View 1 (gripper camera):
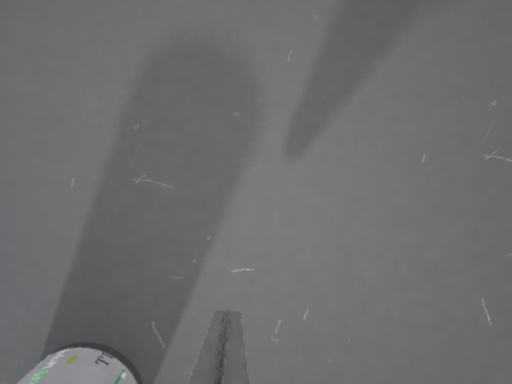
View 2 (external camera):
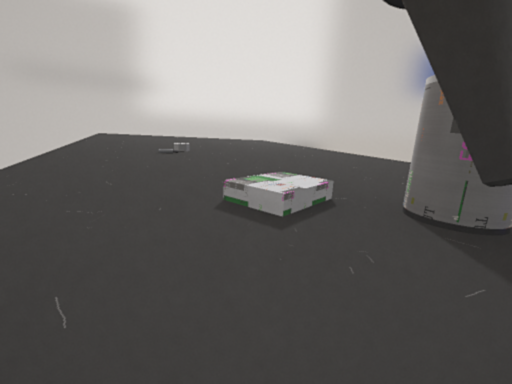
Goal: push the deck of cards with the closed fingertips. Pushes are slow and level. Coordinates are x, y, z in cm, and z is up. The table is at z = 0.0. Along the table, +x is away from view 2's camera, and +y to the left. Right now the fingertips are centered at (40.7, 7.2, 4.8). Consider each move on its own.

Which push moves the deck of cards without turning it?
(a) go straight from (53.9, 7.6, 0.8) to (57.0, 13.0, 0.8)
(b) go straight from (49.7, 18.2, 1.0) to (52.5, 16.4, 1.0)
(b)

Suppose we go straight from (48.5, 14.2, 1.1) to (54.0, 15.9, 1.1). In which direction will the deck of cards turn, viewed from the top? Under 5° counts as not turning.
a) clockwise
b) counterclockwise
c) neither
a

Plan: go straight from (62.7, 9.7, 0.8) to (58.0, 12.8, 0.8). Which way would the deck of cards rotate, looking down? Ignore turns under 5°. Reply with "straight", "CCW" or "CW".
straight

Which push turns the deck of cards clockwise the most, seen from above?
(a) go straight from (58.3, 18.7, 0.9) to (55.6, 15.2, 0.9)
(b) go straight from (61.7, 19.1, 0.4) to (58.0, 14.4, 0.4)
(b)

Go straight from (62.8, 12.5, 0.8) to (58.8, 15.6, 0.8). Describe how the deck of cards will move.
It slides, and turns counterclockwise by about 20° (seen from above).

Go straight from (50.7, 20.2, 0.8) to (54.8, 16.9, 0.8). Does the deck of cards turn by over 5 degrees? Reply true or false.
true

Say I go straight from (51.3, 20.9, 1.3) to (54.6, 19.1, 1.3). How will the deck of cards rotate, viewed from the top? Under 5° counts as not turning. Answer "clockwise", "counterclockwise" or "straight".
clockwise
